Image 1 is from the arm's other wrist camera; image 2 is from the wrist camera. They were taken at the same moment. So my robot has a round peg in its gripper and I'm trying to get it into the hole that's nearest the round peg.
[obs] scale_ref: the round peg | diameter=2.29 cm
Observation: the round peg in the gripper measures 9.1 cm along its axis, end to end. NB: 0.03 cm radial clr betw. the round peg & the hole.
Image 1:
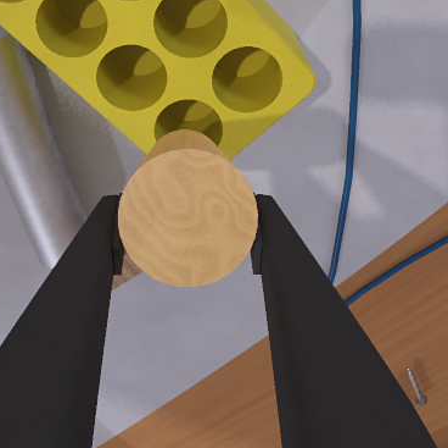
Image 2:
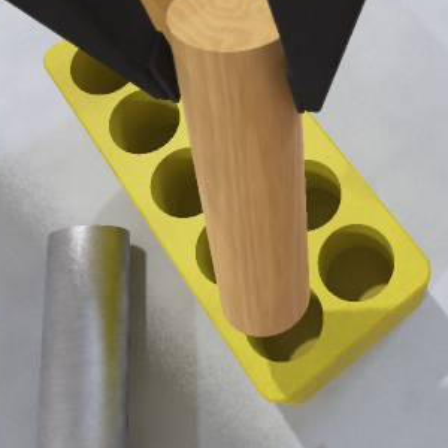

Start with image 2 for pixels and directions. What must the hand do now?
Tilt the round peg's back end 2.7° left and 23.8° down in the image, pivoting on its tip. Move the round peg 1 mm right and 2 mm down in the image. Then push it straight in.
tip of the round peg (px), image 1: [184, 167]
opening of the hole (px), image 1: [188, 131]
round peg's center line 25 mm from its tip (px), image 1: [185, 176]
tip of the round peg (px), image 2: [265, 296]
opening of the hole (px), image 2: [283, 319]
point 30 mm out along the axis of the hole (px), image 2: [268, 305]
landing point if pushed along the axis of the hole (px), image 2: [281, 310]
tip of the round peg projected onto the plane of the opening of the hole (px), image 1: [185, 124]
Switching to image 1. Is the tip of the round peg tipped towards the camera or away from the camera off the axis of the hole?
away
